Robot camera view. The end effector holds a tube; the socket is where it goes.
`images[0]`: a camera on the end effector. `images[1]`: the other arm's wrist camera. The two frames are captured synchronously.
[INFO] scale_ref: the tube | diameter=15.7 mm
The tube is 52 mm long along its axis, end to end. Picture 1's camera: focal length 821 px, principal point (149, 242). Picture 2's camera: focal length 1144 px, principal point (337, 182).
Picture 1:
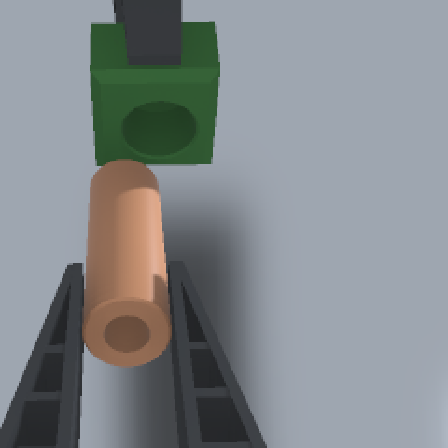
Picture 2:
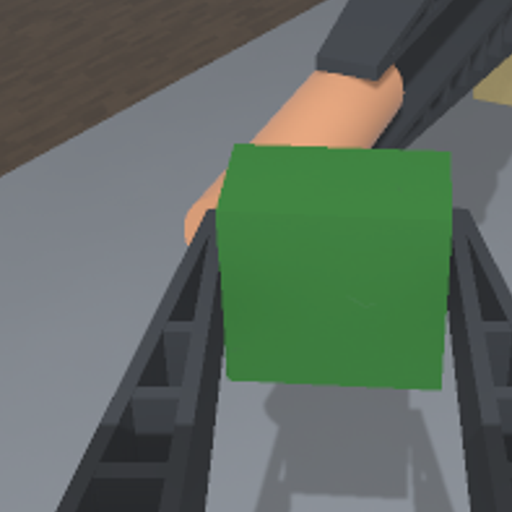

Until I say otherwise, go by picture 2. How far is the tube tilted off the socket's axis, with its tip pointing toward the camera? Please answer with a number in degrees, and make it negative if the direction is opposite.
-4

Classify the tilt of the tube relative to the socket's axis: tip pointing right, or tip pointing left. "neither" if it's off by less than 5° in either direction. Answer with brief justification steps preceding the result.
Tip at (232, 243)
50 mm back along its center line: (359, 87)
If it were straight, that would be at (273, 79)
The difference has a component of 86.1 px right
At about 5.62 px/mm, that's 86.1 / 5.62 = 15.3 mm
Its rear end leans asin(15.3 / 50) = 18° that way, so its tip points left
Final answer: left

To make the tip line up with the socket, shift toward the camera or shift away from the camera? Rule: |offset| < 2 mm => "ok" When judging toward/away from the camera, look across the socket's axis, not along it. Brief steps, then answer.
Picture 2: tip at (232, 243), socket at (332, 217)
Picture 1: tip at (124, 190), socket at (159, 131)
Let g be the gap along the axis, d the offset away from picture 2's camera, and s the offset to the right in picture 2
s ≈ -13.0 mm
In picture 2 it looks -5.6 mm out along the axis: 0.57 g - 0.82 d - 0.06 s = -5.6
In picture 1 it looks 12.8 mm out along the axis: 0.69 g + 0.09 d - 0.72 s = 12.8
Solving: g = 3.6 mm, d = 10.3 mm
Final answer: toward

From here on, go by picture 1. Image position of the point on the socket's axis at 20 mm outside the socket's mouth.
(162, 200)

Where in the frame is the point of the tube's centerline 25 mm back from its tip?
(125, 250)

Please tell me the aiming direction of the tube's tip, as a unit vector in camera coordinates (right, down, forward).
[-0.03, -0.54, 0.84]

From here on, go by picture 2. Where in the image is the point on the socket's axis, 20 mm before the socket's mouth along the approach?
(342, 141)

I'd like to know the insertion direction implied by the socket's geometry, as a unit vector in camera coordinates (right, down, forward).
[-0.07, 0.54, -0.84]

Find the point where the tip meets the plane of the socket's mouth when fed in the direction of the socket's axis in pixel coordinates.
(228, 259)

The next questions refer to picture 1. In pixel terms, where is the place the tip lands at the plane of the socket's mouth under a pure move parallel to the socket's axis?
(124, 178)
